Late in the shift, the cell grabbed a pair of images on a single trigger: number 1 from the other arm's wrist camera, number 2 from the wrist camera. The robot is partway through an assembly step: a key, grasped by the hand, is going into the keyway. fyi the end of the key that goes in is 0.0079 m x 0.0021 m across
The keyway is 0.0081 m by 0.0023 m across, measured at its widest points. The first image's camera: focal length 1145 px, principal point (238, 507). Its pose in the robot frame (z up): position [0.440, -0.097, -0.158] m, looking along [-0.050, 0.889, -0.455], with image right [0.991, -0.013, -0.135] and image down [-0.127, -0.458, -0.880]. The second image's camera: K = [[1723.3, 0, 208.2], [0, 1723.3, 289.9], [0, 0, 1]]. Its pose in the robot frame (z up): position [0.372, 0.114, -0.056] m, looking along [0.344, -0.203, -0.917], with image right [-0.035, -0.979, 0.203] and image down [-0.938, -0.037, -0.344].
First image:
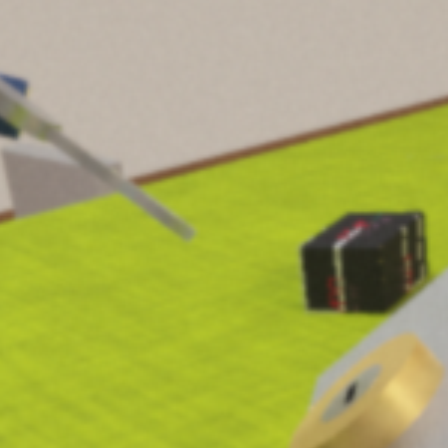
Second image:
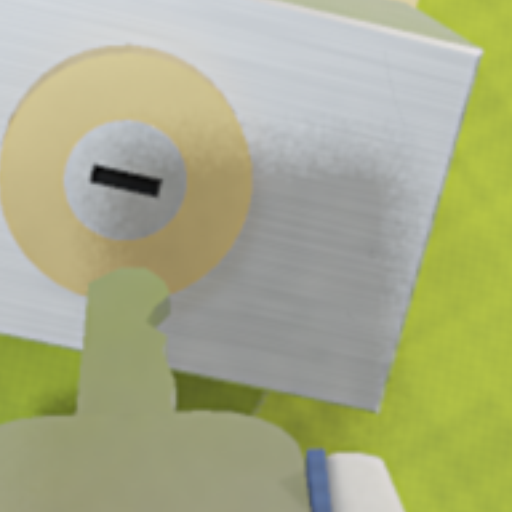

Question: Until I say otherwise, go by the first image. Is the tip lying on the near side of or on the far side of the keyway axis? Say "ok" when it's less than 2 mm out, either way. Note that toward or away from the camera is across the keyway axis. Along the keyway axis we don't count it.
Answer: ok
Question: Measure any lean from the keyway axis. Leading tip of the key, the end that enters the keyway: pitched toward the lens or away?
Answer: Toward the lens
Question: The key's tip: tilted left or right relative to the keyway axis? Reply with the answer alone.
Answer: Right
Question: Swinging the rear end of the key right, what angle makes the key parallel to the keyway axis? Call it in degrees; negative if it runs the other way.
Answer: 10
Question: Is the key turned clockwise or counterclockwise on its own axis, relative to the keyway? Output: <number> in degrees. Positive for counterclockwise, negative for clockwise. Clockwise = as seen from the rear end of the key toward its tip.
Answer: 16
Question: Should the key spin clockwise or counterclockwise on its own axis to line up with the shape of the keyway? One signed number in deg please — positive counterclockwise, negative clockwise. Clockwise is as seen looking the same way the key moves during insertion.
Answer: -16
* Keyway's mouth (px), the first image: (351, 393)
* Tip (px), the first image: (192, 236)
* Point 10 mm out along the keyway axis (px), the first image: (310, 351)
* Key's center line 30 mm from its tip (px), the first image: (37, 123)
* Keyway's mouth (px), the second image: (125, 180)
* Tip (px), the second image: (132, 277)
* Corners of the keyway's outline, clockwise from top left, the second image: (93, 163), (162, 179), (158, 198), (88, 182)
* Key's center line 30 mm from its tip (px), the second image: (126, 448)
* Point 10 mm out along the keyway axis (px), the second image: (128, 200)
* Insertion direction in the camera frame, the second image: [-0.07, -0.28, 0.96]
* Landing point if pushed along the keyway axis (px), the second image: (122, 190)
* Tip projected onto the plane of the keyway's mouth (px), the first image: (346, 396)
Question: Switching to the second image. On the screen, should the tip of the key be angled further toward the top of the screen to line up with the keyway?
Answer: No
